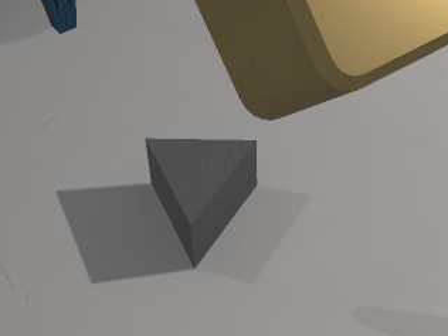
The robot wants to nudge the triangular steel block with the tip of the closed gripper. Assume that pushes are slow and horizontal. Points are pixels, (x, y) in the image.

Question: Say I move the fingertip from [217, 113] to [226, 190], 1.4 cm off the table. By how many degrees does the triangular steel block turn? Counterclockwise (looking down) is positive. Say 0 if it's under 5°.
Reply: -41
